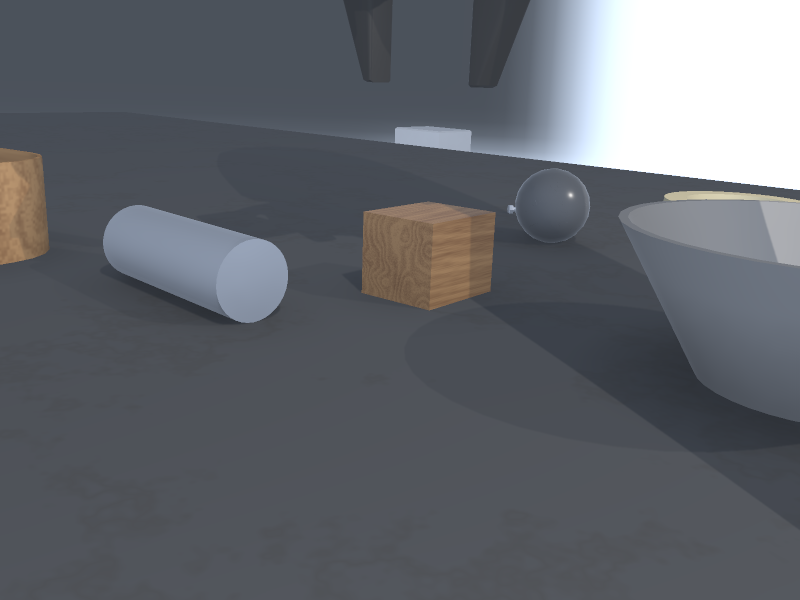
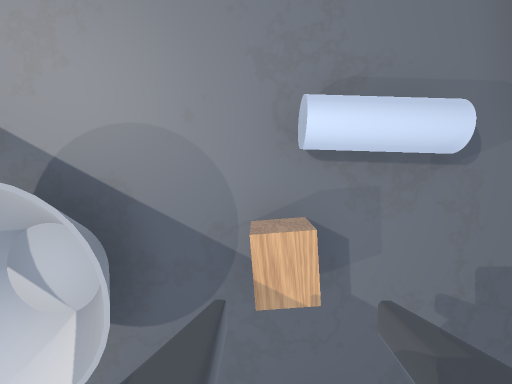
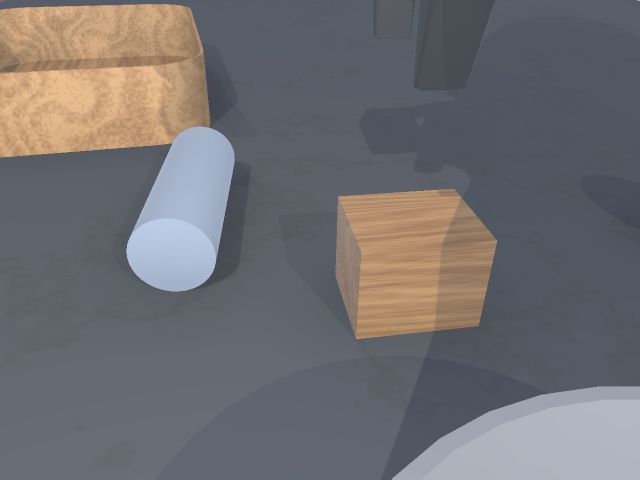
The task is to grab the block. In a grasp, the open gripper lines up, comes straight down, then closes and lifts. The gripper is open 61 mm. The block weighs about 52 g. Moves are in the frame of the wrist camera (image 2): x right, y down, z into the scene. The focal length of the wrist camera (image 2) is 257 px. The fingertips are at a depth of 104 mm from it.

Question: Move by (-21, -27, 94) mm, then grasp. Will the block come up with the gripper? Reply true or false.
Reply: false

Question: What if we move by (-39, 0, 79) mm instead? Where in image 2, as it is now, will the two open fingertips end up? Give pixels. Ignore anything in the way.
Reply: (185, 262) and (270, 262)

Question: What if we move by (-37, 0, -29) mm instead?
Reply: (90, 363) and (298, 364)

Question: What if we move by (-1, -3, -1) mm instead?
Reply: (224, 309) and (377, 310)

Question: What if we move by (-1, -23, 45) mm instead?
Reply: (233, 238) and (338, 238)

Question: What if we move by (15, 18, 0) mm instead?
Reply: (265, 360) and (415, 361)

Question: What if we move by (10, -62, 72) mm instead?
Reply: (253, 174) and (342, 174)
